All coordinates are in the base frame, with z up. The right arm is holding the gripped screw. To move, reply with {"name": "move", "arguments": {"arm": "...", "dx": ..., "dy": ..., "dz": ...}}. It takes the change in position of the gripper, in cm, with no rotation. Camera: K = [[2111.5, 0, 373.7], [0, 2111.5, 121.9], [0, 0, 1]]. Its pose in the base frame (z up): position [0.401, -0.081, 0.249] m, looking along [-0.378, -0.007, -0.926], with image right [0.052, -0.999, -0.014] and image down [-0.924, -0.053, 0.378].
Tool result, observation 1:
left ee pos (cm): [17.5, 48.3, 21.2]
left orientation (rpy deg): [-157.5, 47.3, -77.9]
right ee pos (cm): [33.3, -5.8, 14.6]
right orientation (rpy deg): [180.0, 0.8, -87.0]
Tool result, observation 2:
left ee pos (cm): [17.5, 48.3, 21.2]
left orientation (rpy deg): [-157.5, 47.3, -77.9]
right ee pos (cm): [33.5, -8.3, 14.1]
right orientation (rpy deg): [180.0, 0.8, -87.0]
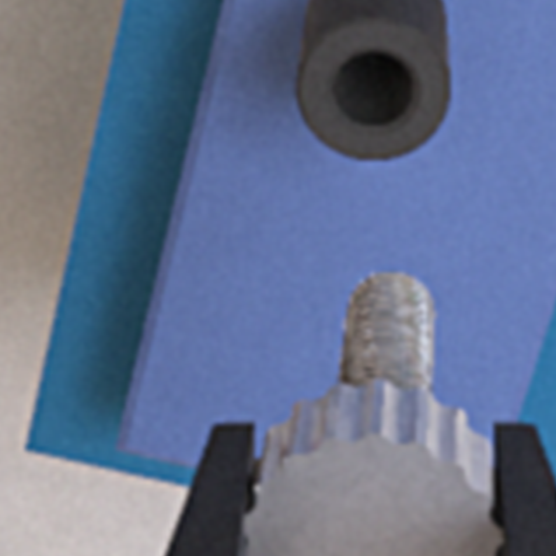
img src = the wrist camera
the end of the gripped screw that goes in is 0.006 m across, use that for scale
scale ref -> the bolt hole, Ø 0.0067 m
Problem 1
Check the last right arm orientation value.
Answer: [180.0, 0.8, -87.0]

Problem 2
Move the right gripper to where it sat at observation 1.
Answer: {"name": "move", "arguments": {"arm": "right", "dx": -0.2, "dy": 2.5, "dz": 0.5}}

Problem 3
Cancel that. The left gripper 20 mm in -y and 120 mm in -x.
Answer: {"name": "move", "arguments": {"arm": "left", "dx": -12.0, "dy": -2.0, "dz": 0.0}}
